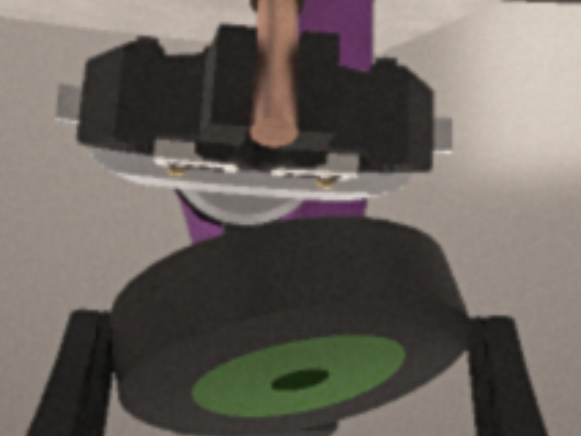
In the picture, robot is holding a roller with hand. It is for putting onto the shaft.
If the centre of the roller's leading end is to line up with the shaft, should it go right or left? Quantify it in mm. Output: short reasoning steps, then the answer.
Leading end at [280, 302], shaft at [273, 132]
Gap along the axis ≈ 27.5 mm
Pushed straight on, it lands at [282, 134]
Its miss has a component of 8.8 px right
Scale that way ≈ 6.93 px/mm
Offset = 8.8 / 6.93 = 1.3 mm
Answer: 1.3 mm left

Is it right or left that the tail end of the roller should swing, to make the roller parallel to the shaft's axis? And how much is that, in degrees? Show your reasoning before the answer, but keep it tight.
Leading end at [280, 302]
10 mm back along its center line: [298, 372]
If it were straight, that would be at [280, 373]
The difference has a component of 17.8 px right
At about 8.61 px/mm, that's 17.8 / 8.61 = 2.1 mm
Its tail end leans asin(2.1 / 10) = 12° that way, so its leading end points left
Answer: 12° left

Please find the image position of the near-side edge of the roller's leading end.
[283, 216]

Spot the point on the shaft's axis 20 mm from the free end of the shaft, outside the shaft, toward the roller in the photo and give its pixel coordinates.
[271, 250]

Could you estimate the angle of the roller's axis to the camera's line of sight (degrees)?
64

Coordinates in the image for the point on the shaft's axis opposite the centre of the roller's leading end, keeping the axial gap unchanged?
[270, 300]
